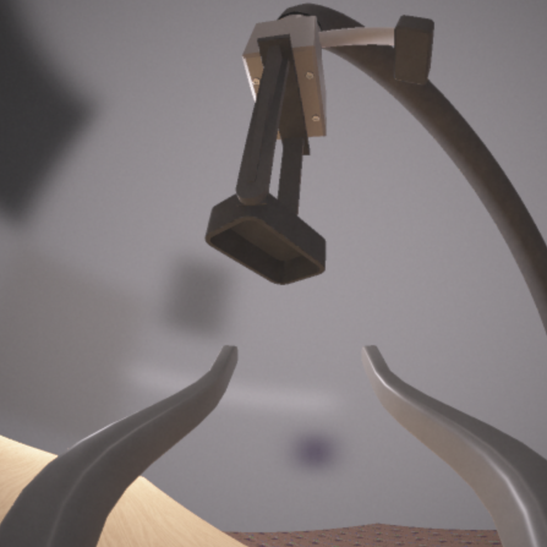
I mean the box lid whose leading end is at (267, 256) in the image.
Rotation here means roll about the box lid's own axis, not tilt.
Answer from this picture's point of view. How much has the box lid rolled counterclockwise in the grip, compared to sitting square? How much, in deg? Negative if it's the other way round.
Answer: 29.3
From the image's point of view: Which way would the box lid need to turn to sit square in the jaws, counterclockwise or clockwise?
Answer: clockwise
